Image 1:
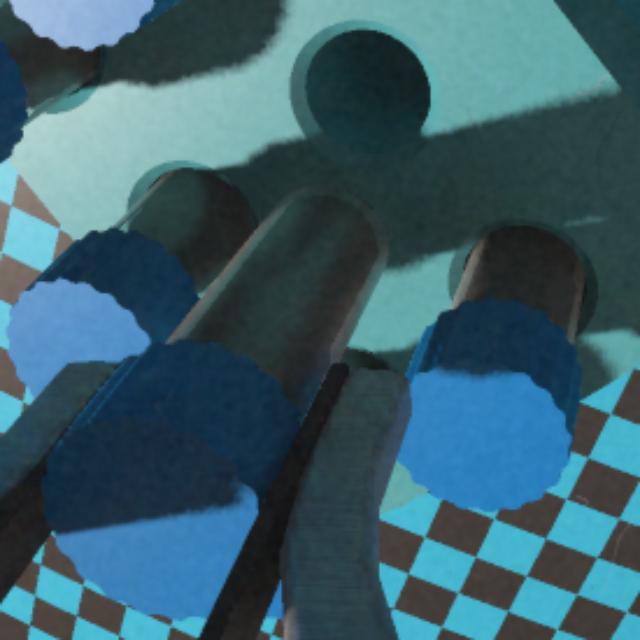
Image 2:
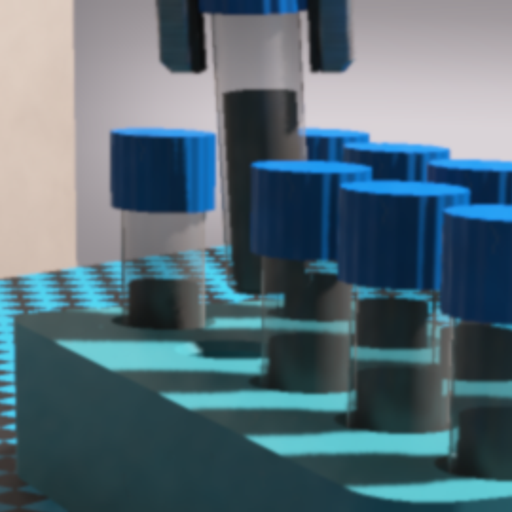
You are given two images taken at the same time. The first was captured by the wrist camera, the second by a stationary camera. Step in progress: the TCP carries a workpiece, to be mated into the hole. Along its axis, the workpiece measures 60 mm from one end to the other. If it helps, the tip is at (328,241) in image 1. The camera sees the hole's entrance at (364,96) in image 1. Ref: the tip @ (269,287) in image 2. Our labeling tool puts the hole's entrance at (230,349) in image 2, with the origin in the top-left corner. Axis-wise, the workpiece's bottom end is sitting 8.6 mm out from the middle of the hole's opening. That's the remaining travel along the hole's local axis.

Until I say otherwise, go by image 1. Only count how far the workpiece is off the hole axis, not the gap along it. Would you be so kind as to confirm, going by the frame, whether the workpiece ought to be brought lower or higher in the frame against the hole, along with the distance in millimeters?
Higher, 14.9 mm
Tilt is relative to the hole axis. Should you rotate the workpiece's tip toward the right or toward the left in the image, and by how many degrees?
Toward the right, 3°
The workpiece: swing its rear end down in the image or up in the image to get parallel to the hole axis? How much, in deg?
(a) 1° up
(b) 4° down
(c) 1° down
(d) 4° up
b
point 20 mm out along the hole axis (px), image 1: (316,157)
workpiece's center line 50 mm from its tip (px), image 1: (191,457)
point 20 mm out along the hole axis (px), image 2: (231,230)
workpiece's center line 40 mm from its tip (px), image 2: (257,51)
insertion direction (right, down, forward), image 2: [-0.04, 0.96, 0.27]
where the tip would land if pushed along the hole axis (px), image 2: (269,336)
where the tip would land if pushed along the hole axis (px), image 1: (347,212)
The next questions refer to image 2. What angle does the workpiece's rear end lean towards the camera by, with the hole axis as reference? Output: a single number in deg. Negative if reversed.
+3
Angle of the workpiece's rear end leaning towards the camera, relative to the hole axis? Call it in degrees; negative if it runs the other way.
+3
